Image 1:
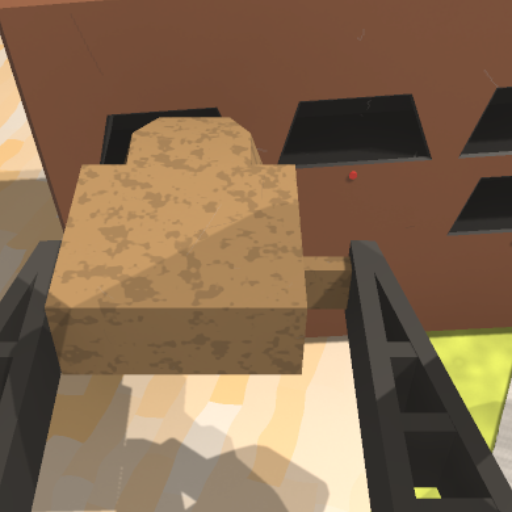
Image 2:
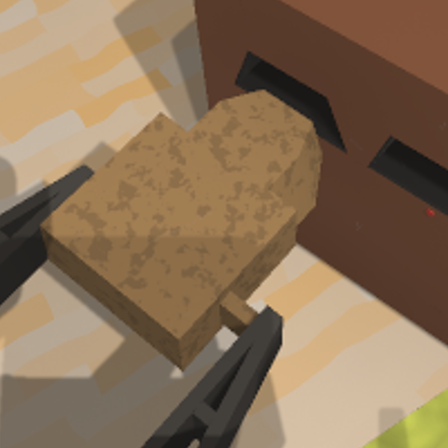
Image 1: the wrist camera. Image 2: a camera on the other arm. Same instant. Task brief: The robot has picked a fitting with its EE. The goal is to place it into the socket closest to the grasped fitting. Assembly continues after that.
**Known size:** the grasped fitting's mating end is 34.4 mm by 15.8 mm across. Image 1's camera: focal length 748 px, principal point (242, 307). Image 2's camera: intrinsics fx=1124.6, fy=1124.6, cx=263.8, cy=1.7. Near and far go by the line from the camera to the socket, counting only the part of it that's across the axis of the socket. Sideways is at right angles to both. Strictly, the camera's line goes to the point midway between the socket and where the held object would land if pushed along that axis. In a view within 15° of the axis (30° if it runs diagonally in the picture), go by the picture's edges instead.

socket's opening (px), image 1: (167, 145)
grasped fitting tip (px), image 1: (195, 137)
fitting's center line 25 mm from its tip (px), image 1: (189, 208)
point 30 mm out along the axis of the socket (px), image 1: (157, 226)
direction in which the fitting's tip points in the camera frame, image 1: [0.00, -0.71, 0.70]
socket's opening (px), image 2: (287, 96)
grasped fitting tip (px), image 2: (287, 117)
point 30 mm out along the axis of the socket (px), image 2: (209, 175)
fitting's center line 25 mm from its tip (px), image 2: (218, 187)
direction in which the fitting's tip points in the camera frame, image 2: [0.63, -0.58, 0.51]
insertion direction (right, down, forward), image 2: [0.63, -0.58, 0.51]
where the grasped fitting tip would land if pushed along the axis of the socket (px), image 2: (312, 92)
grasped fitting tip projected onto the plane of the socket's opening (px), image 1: (197, 113)

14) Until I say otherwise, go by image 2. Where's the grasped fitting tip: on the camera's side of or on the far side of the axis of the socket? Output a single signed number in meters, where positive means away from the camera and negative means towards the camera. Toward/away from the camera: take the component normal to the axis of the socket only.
-0.010

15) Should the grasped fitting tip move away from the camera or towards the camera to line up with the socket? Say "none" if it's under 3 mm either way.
away

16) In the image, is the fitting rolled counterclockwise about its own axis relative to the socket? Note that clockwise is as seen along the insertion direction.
no

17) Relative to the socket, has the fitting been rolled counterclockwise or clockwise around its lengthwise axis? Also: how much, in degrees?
4° clockwise
